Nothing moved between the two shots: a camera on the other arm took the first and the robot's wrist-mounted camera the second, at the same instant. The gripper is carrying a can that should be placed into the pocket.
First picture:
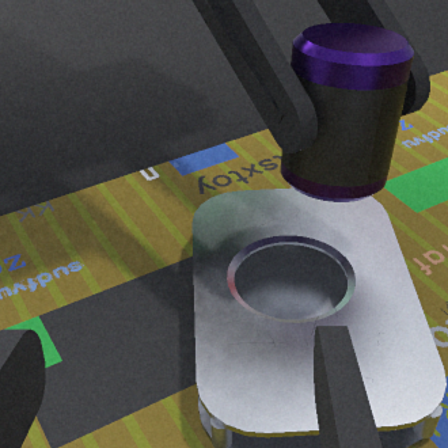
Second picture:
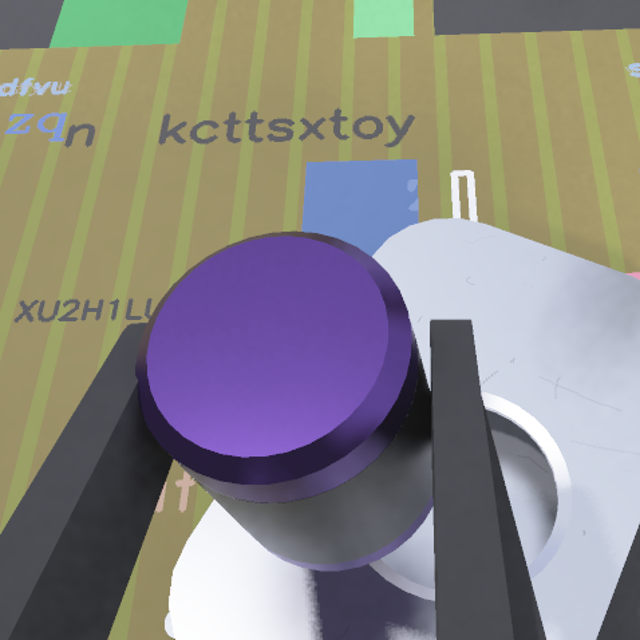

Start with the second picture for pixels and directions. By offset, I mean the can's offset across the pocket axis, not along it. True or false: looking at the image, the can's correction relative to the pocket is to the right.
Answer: True

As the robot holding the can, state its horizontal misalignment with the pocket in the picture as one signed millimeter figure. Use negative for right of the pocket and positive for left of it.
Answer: +16.6 mm

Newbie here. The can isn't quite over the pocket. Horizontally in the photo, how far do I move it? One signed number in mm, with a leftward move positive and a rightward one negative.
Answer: -16.6 mm

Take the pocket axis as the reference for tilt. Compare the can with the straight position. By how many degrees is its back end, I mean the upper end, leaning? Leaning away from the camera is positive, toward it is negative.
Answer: -5°

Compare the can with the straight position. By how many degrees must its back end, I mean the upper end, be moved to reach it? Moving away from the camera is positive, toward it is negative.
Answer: +5°

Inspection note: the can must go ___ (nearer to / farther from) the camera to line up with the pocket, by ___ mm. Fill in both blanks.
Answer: Farther from, 5.8 mm

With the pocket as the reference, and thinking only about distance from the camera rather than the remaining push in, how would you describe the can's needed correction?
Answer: Further from the camera

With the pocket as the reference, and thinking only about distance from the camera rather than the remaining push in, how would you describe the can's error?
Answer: Closer to the camera than the target

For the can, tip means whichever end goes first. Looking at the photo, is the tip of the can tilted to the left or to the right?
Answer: To the right.

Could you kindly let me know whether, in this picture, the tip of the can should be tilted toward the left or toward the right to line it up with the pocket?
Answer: The tip should be tilted toward the left.
